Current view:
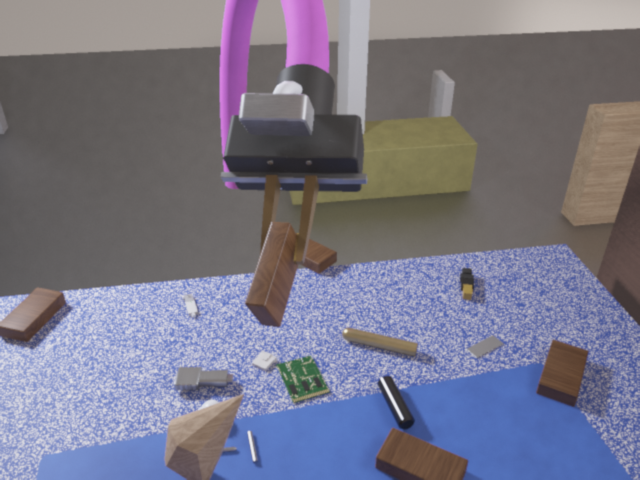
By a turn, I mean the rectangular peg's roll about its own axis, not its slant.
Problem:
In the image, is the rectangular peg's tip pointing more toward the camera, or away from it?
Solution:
toward
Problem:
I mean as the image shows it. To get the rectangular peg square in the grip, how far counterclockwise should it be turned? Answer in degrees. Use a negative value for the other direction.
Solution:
-8
